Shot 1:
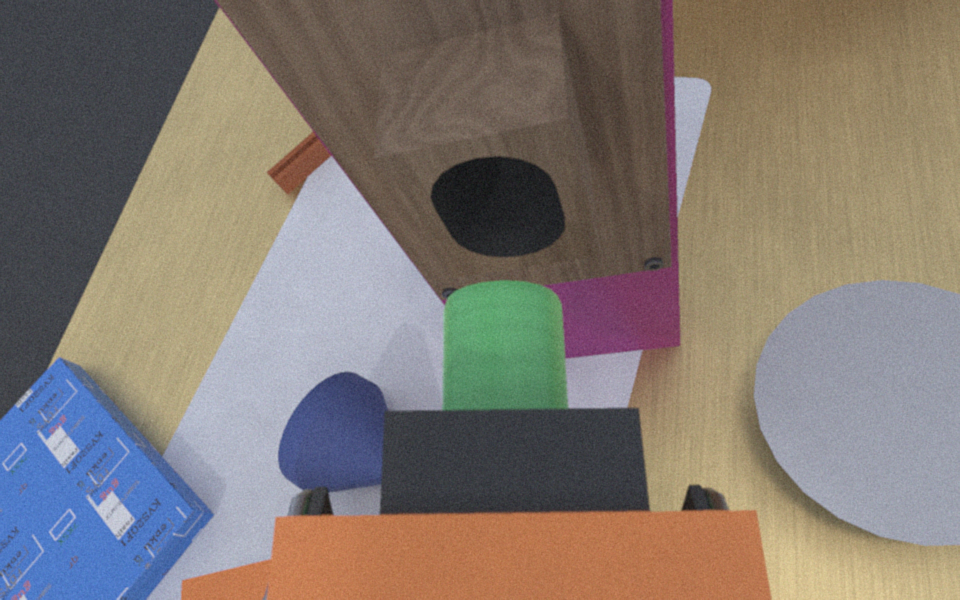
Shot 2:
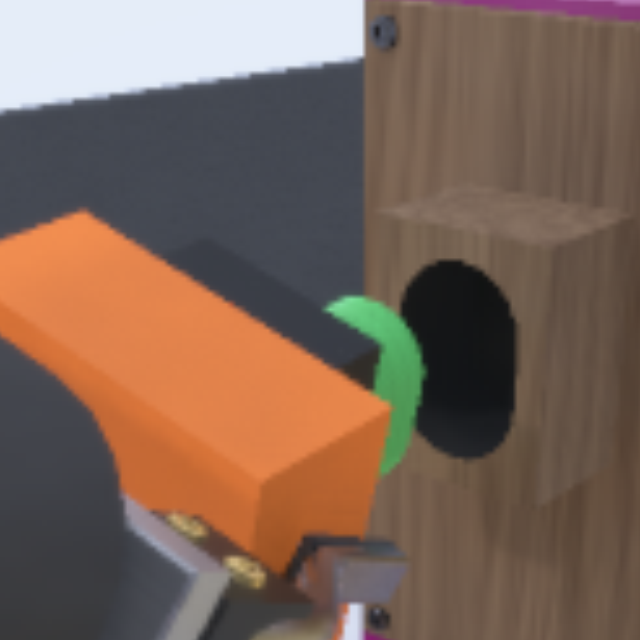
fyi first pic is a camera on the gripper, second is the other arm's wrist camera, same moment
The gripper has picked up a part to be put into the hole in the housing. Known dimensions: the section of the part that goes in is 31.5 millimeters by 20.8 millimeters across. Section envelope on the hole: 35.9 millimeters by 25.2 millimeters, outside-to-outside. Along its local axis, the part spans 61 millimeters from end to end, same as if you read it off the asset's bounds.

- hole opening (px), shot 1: [500, 212]
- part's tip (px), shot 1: [501, 314]
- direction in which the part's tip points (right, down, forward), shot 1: [-0.01, -0.92, 0.39]
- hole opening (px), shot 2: [455, 362]
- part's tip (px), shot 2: [368, 385]
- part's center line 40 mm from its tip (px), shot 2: [193, 481]
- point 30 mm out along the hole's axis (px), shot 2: [347, 412]
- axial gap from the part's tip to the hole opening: 25.0 mm
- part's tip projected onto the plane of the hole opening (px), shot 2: [458, 345]
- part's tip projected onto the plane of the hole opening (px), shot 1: [498, 203]

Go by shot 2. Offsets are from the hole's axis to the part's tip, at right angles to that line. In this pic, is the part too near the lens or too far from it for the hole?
Too near

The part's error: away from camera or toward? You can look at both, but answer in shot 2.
Toward the camera.

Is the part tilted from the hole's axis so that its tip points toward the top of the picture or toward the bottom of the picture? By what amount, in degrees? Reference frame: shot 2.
up, 3°

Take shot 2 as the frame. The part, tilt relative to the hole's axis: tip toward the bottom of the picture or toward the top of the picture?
up

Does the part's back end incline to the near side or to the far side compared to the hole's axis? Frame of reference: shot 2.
far side

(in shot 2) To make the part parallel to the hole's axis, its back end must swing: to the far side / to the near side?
near side

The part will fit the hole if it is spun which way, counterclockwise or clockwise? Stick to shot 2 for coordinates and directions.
counterclockwise

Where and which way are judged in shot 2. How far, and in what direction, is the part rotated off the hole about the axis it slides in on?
16 degrees clockwise

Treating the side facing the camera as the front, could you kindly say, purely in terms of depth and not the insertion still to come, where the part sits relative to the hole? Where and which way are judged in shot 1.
In front of it

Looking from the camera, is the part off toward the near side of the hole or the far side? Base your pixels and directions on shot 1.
Near side
